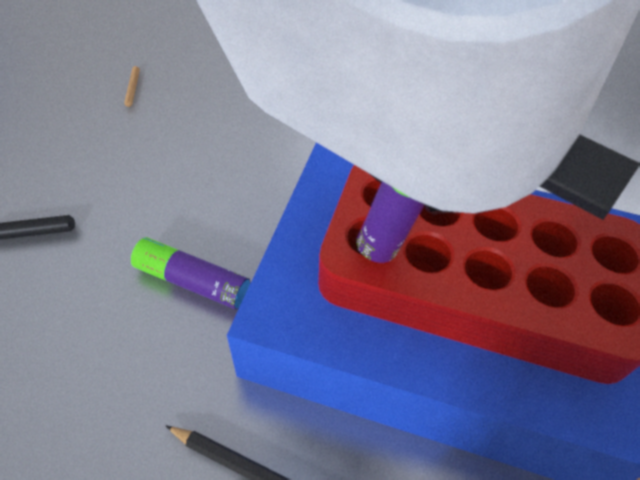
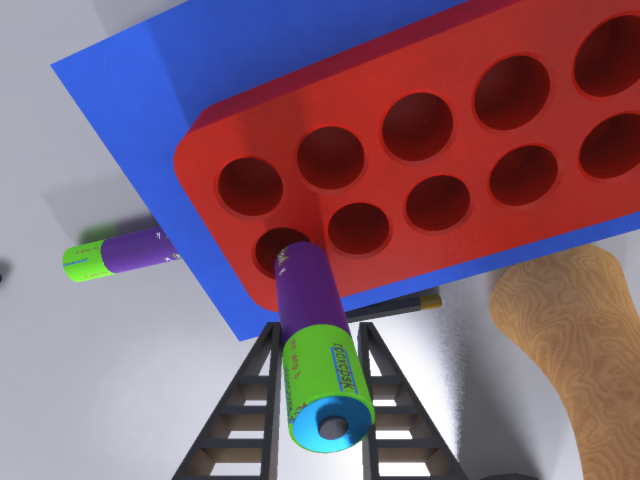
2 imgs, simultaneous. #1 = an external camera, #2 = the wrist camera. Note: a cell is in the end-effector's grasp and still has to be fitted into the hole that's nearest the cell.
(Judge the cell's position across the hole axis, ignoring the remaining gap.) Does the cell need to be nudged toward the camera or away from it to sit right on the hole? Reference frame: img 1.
Away from it
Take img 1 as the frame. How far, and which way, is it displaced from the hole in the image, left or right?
3.8 mm right
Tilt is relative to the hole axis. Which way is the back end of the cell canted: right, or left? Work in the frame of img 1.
It's canted right.
